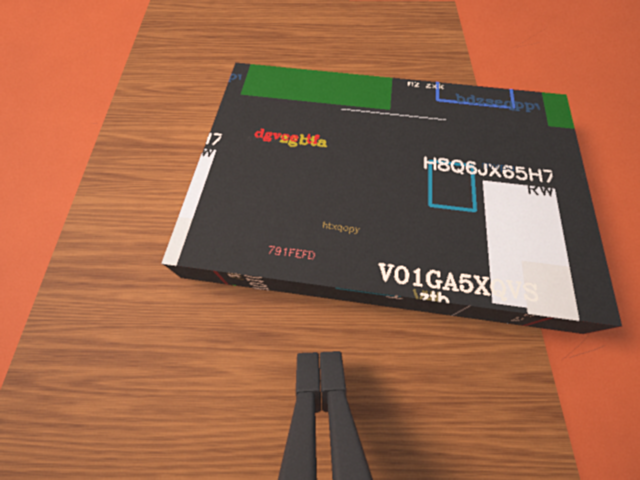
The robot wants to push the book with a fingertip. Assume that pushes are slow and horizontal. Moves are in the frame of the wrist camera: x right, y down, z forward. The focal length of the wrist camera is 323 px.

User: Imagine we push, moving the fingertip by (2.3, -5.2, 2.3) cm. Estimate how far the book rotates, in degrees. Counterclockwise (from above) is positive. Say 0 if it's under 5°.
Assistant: 0
